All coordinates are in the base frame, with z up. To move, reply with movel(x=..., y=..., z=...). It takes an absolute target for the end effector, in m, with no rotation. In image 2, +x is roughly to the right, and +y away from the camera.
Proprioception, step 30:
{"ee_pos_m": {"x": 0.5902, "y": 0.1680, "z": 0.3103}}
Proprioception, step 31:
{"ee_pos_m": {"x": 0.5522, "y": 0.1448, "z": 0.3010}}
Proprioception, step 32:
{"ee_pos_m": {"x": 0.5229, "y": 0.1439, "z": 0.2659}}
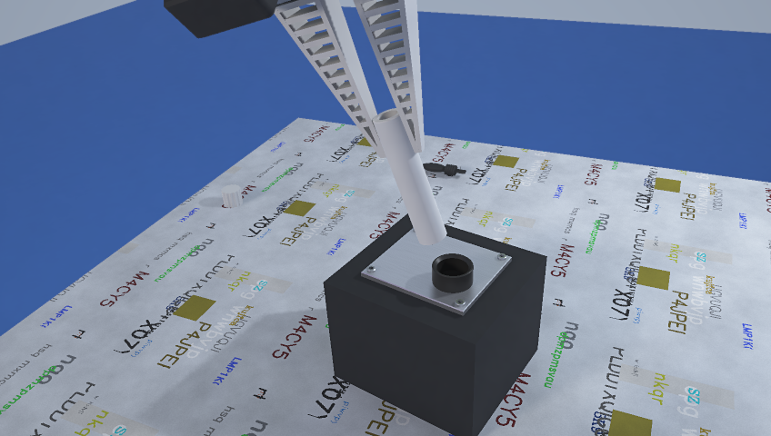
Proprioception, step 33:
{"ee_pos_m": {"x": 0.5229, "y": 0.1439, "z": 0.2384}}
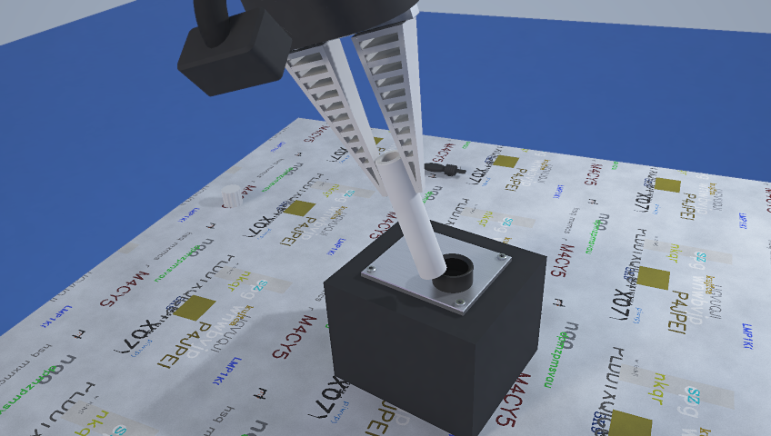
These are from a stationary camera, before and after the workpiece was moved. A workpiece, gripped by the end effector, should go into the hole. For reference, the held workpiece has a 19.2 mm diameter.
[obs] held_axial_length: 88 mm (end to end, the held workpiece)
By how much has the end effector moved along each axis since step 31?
{"x": -0.0293, "y": -0.0009, "z": -0.0626}
